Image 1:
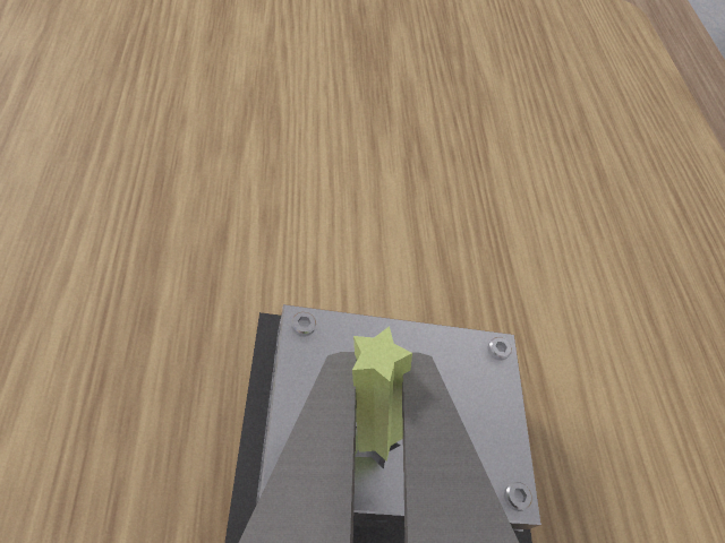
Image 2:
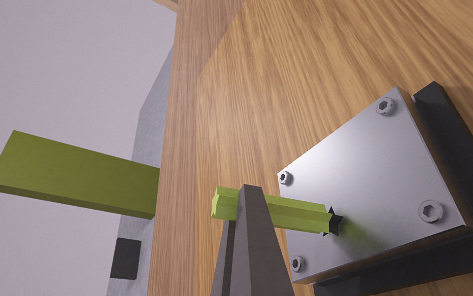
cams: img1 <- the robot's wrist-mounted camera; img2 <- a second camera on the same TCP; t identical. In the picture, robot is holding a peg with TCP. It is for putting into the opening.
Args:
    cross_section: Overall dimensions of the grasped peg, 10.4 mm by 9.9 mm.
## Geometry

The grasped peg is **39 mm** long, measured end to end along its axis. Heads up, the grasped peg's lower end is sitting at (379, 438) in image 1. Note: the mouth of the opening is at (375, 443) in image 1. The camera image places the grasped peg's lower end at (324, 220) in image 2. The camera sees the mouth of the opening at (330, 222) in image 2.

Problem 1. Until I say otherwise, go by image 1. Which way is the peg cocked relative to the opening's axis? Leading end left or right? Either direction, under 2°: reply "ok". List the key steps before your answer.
Leading end at (379, 438)
30 mm back along its center line: (379, 377)
If it were straight, that would be at (419, 388)
The difference has a component of 38.6 px left
At about 5.43 px/mm, that's 38.6 / 5.43 = 7.1 mm
Its tail end leans asin(7.1 / 30) = 14° that way, so its leading end points right
So: right

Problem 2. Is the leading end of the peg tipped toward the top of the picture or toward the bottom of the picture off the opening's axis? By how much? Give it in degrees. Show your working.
Leading end at (379, 438)
30 mm back along its center line: (379, 377)
If it were straight, that would be at (419, 388)
The difference has a component of 10.1 px toward the top of the picture
At about 5.3 px/mm, that's 10.1 / 5.3 = 1.9 mm
Its tail end leans asin(1.9 / 30) = 4° that way, so its leading end points toward the bottom of the picture
So: down, 4°
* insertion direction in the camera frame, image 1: [-0.22, 0.54, 0.81]
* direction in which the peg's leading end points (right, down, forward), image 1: [0.02, 0.60, 0.80]
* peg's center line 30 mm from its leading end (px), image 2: (241, 207)
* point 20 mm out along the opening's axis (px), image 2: (286, 211)
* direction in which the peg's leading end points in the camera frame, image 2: [0.95, 0.20, 0.24]
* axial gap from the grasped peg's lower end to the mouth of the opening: 3.2 mm
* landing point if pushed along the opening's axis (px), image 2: (330, 222)
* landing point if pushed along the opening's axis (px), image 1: (375, 442)

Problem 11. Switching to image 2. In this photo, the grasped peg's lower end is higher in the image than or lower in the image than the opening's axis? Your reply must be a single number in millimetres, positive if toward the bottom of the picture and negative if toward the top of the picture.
-0.2

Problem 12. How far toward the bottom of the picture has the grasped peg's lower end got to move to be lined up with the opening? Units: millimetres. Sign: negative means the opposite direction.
0.2
